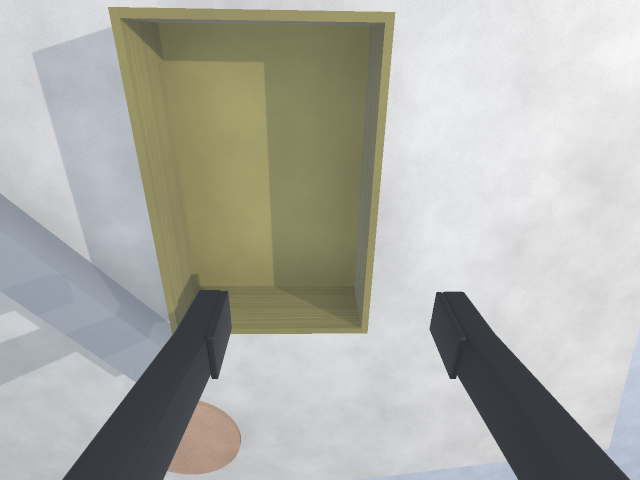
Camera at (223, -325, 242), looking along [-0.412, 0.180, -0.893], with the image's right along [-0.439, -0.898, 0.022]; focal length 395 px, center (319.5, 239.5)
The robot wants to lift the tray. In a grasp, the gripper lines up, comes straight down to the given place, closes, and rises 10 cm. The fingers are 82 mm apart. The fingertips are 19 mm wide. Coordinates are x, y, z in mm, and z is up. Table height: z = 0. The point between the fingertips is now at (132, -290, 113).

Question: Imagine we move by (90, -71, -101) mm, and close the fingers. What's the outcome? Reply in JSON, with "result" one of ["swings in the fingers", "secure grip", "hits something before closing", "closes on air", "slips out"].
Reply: {"result": "hits something before closing"}

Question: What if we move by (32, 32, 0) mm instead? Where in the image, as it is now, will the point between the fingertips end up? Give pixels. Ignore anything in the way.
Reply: (221, 282)
